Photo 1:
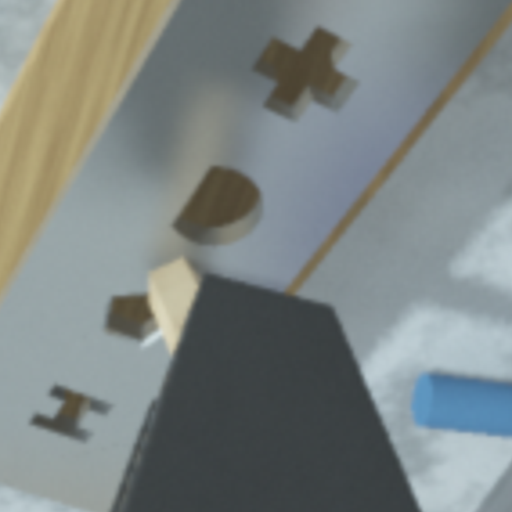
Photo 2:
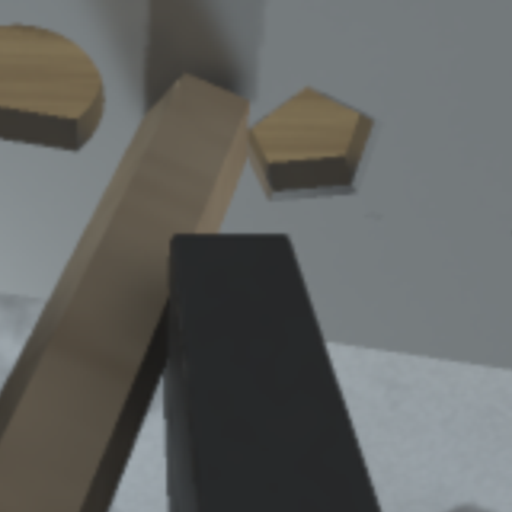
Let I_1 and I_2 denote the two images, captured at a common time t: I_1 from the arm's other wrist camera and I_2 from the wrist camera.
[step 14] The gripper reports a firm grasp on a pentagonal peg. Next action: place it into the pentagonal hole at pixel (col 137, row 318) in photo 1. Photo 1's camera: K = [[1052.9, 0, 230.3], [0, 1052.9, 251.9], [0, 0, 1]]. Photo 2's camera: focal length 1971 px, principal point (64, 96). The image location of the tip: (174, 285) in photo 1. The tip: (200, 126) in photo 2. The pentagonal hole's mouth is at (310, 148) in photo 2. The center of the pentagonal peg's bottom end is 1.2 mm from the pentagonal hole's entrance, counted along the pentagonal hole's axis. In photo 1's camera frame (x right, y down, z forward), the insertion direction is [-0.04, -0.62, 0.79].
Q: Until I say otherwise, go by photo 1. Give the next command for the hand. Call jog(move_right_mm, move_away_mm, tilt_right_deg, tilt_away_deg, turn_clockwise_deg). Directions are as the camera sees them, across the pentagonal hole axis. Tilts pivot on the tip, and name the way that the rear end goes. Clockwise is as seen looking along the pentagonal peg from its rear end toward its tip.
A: jog(-4.8, 7.0, -12, 13, 12)
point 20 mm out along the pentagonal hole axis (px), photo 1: (133, 428)
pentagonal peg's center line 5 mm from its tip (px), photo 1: (183, 303)
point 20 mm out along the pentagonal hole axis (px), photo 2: (347, 334)
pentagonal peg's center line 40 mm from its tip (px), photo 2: (51, 453)
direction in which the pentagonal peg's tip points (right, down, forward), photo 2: [0.25, -0.41, 0.88]
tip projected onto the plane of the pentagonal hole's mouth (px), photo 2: (199, 116)
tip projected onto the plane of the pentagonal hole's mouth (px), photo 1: (174, 279)
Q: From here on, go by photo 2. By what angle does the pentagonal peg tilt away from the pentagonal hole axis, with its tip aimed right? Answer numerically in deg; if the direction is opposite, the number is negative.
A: 13
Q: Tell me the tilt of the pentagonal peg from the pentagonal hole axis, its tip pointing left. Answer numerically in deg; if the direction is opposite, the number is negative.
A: -13
